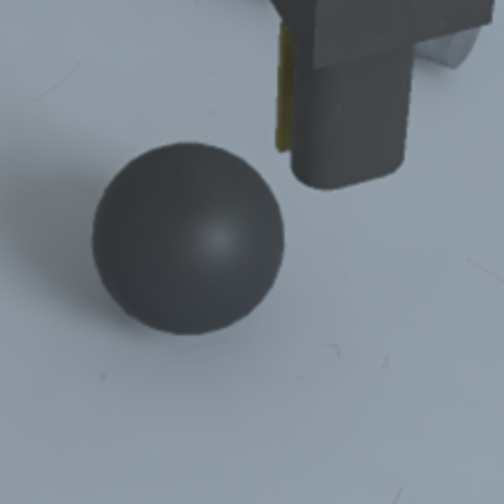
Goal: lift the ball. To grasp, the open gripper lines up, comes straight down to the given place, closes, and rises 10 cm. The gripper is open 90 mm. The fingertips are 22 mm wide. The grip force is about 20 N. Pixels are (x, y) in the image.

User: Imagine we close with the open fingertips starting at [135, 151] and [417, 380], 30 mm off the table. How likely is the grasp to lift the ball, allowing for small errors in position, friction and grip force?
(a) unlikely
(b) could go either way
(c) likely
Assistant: b
